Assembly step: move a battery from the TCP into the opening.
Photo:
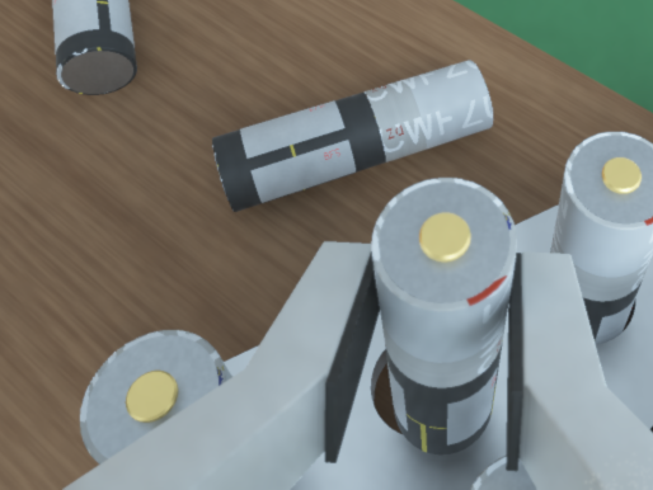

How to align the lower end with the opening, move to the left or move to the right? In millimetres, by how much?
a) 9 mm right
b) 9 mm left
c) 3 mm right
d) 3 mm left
d
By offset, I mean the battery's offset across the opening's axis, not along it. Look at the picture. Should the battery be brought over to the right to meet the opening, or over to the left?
left
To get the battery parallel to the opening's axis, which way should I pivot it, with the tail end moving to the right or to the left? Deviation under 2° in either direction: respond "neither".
neither
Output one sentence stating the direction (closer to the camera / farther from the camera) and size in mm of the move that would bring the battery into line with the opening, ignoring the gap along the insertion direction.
Move it 5 mm farther from the camera.
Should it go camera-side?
No.
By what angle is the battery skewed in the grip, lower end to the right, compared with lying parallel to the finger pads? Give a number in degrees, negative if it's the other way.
-1
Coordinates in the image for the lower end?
(443,401)
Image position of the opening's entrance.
(423,381)
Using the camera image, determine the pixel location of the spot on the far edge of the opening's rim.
(419,330)
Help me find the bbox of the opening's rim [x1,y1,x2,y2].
[370, 329, 475, 437]
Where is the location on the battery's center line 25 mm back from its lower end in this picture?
(444,353)
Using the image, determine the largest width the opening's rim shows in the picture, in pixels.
110 px
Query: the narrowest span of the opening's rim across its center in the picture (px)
103 px
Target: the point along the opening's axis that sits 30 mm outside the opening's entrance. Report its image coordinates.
(416,321)
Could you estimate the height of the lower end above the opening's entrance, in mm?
3 mm
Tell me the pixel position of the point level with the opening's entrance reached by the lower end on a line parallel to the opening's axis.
(444,406)
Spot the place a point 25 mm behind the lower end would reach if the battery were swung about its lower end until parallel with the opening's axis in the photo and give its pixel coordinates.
(441,354)
